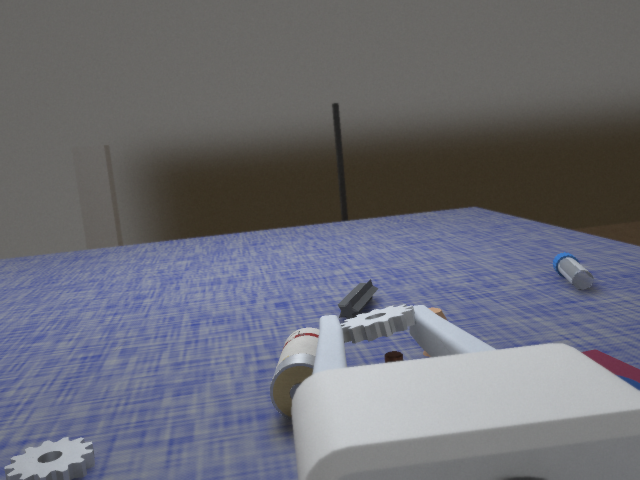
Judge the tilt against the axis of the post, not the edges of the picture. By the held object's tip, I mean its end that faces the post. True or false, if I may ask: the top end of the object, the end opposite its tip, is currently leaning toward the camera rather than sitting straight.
False

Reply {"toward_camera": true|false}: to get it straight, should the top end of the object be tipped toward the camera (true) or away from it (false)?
{"toward_camera": true}

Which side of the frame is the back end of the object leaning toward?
Left

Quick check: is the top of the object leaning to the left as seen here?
Yes.

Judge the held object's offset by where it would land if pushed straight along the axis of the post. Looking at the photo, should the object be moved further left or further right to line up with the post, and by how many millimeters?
Further right, 6.3 mm

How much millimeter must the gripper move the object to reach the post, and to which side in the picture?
6.3 mm to the right
